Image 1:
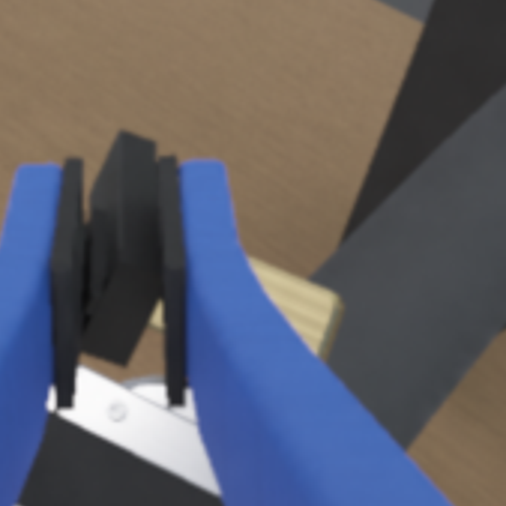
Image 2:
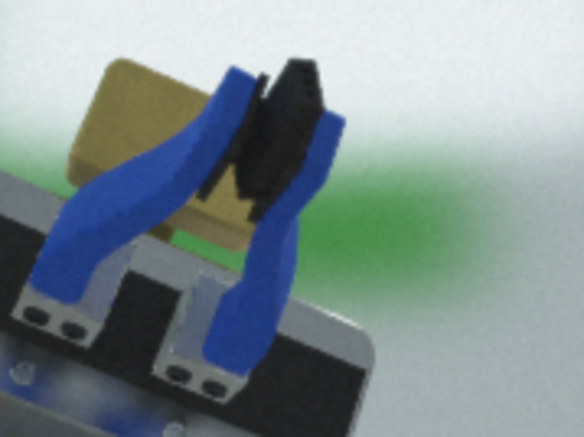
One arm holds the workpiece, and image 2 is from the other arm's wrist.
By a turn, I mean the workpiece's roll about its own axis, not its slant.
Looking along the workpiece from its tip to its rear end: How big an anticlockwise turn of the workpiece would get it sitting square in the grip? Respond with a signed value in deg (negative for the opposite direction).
-24

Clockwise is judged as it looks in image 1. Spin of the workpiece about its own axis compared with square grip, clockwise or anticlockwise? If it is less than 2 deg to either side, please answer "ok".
clockwise

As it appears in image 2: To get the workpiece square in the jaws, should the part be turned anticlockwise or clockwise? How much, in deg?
clockwise, 24 deg

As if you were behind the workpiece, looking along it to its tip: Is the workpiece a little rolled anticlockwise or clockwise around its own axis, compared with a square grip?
clockwise
